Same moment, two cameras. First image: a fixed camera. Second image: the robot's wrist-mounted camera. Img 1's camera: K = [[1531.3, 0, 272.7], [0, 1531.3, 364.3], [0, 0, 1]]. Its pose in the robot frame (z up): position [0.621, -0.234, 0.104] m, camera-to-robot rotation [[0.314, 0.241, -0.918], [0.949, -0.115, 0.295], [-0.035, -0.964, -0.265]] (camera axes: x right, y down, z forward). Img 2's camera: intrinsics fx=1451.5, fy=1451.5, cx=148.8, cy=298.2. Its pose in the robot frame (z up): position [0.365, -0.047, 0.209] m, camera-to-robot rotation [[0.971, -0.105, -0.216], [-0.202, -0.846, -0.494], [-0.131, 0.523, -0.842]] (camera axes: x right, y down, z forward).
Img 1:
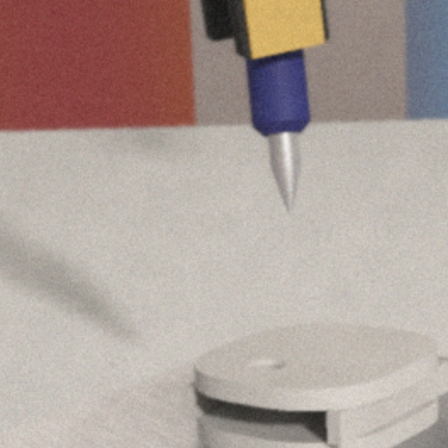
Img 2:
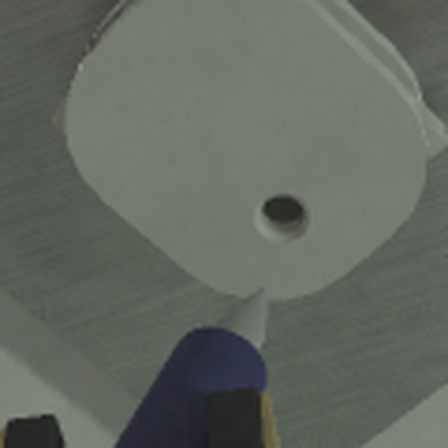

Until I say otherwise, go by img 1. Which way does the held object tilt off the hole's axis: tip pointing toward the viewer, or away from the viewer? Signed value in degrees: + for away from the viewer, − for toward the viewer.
-13
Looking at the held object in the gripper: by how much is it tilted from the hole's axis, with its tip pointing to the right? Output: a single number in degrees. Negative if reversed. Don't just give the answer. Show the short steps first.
Tip at [290, 212]
30 mm back along its center line: [274, 58]
If it were straight, that would be at [285, 56]
The difference has a component of 10.6 px to the left
At about 5.2 px/mm, that's 10.6 / 5.2 = 2.0 mm
Its back end leans asin(2.0 / 30) = 4° that way, so its tip points to the right
Answer: 4
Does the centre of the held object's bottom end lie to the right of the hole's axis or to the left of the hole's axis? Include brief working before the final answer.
Tip at [290, 212], hole at [266, 364]
Gap along the axis ≈ 30.1 mm
Pushed straight in, it lands at [295, 361]
Its miss has a component of 28.8 px to the right
Scale that way ≈ 5.0 px/mm
Offset = 28.8 / 5.0 = 5.8 mm
Answer: right
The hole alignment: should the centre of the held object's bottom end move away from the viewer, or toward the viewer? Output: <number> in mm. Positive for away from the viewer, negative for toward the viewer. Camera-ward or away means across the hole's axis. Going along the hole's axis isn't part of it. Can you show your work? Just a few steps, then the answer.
Img 1: tip at [290, 212], hole at [266, 364]
Img 2: tip at [263, 290], hole at [281, 218]
Let g be the gap along the axis, d the offset away from img 1's camera, and s the offset to the right in img 1
s ≈ 5.7 mm
In img 1 it looks 29.4 mm out along the axis: 0.96 g + 0.26 d = 29.4
In img 2 it looks -1.3 mm across the axis (right is positive): -1.0 d + 0.06 s = -1.3
Solving: g = 30.2 mm, d = 1.6 mm
Answer: -1.6
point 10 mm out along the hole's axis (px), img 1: [264, 315]
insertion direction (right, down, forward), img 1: [0.03, 0.96, 0.26]
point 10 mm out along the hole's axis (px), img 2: [278, 252]
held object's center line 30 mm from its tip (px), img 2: [182, 434]
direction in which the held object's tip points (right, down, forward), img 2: [0.36, -0.53, 0.77]
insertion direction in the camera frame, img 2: [0.13, -0.52, 0.84]
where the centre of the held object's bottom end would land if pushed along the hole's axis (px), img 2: [277, 181]
